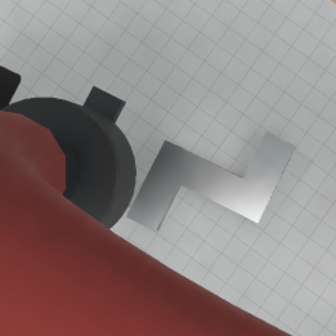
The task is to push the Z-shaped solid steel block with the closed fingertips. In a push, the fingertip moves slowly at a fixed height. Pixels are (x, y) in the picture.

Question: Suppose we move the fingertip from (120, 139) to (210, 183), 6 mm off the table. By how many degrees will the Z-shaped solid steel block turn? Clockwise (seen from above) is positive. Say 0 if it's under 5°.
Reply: 0
